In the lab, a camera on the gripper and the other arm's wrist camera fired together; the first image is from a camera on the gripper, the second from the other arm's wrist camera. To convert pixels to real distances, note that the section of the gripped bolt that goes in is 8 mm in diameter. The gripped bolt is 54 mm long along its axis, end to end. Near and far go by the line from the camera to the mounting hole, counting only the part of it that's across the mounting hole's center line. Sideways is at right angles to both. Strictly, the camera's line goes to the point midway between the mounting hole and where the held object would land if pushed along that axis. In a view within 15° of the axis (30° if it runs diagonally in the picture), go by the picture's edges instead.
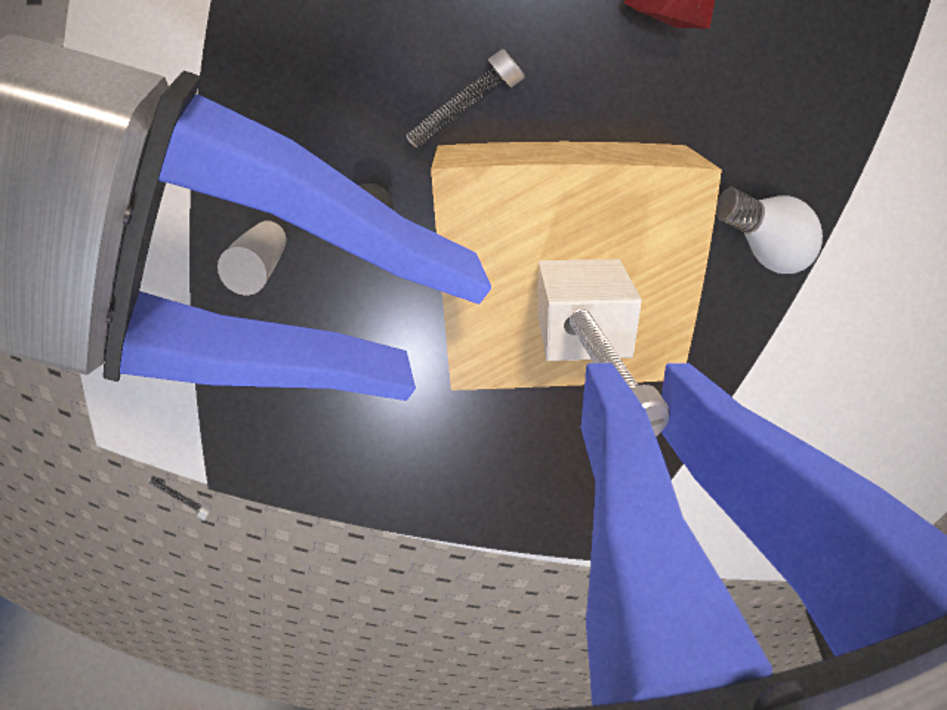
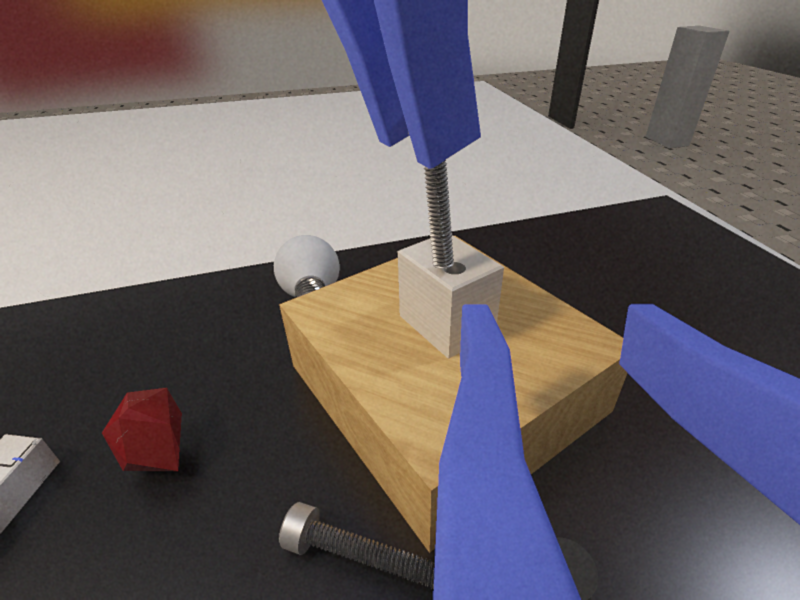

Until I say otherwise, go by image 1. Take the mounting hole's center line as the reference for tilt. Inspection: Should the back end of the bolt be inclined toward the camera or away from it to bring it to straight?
The back end should be inclined 4° toward the camera.

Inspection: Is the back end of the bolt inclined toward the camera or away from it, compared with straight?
The back end is inclined 4° away from the camera.

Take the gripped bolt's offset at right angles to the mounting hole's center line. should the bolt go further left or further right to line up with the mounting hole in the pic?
further left

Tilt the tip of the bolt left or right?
Right

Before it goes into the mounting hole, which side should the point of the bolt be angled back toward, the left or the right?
It should be angled back toward the right.

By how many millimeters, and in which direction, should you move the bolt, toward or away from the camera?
4.6 mm away from the camera

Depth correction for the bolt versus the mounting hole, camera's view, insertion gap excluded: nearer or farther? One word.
farther

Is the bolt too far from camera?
No
